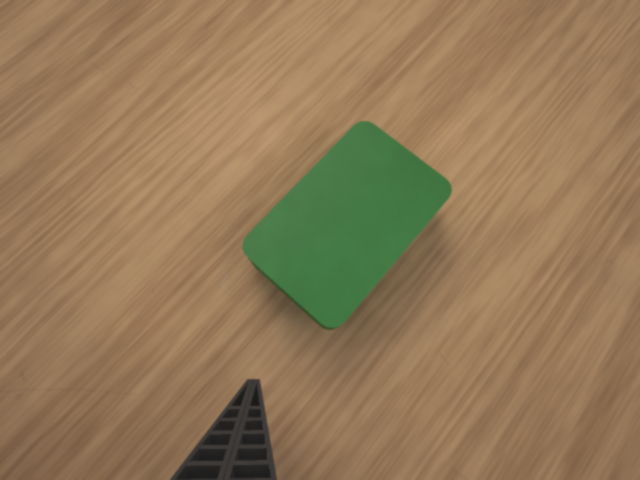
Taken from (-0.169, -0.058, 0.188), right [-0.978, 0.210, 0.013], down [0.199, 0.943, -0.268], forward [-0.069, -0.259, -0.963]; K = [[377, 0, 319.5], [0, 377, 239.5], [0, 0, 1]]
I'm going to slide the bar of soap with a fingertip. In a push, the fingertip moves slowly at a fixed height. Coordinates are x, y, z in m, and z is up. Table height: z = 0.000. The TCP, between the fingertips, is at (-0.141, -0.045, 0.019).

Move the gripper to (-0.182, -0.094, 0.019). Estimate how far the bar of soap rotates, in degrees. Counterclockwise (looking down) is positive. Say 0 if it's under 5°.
0

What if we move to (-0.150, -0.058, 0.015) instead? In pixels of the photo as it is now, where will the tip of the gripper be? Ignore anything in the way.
(272, 355)

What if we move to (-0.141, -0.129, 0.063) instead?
(199, 164)

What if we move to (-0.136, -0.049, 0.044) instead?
(228, 391)

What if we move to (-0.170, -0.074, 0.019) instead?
(308, 309)
